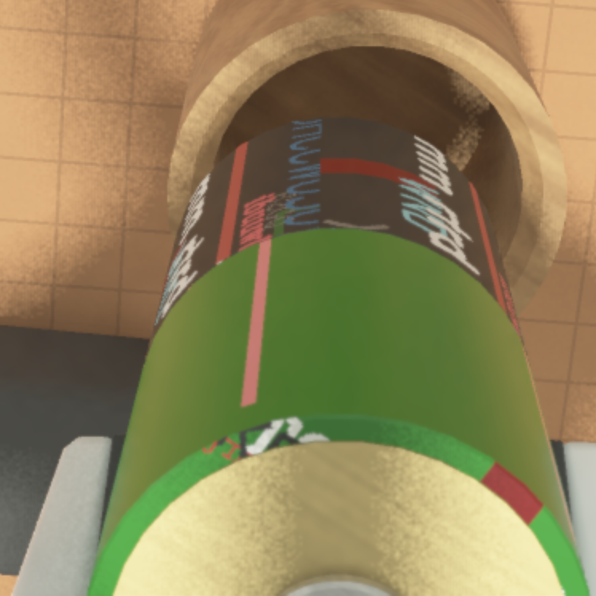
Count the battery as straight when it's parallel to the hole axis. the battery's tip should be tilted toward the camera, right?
yes
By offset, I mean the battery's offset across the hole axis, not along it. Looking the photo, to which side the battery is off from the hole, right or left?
Left
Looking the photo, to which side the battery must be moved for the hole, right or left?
Right
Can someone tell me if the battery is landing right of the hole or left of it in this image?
It's landing left of it.
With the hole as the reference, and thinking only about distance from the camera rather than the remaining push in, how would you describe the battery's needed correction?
Closer to the camera
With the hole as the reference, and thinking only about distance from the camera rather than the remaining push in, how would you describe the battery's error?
Further from the camera than the target
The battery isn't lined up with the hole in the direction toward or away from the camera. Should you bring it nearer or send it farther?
Nearer
